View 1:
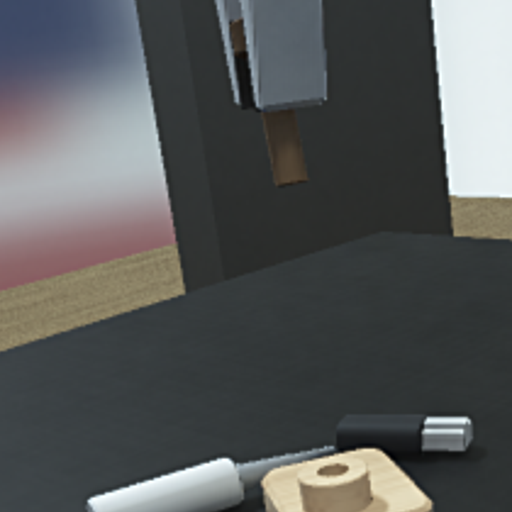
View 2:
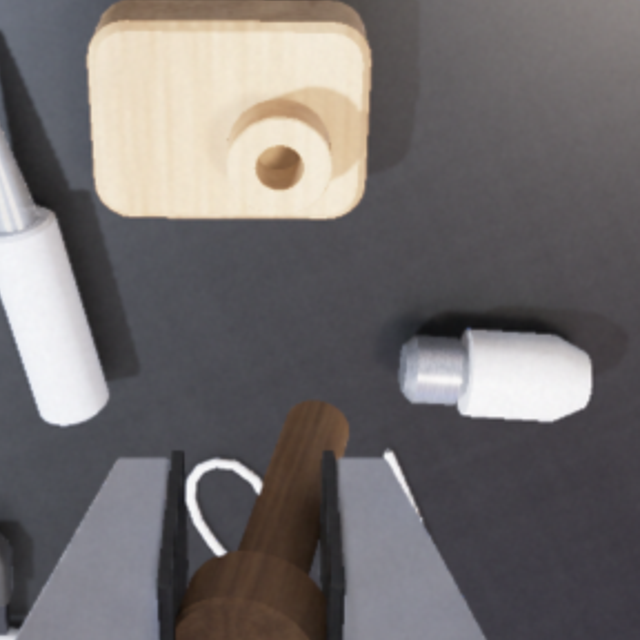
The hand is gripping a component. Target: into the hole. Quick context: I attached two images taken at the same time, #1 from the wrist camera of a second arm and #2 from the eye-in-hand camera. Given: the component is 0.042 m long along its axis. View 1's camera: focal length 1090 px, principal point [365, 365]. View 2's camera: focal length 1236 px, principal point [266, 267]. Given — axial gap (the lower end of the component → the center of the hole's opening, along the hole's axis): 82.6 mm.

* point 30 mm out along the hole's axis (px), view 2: [281, 238]
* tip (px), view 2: [317, 427]
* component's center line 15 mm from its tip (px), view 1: [280, 125]
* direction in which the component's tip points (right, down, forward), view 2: [0.22, -0.46, 0.86]
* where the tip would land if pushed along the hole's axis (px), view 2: [301, 175]
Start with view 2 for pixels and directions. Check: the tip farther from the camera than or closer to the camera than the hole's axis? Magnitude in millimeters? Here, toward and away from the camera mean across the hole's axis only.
farther, 1.7 mm
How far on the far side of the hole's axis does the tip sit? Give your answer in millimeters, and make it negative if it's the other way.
1.7
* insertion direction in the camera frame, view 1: [0.12, 0.95, 0.30]
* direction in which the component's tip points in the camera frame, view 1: [0.18, 0.98, 0.09]
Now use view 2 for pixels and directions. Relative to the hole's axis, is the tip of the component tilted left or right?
right
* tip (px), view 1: [291, 183]
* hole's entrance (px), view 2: [279, 168]
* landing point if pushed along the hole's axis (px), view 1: [332, 476]
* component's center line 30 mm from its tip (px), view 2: [266, 582]
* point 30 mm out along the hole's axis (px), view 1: [319, 370]
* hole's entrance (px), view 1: [332, 470]
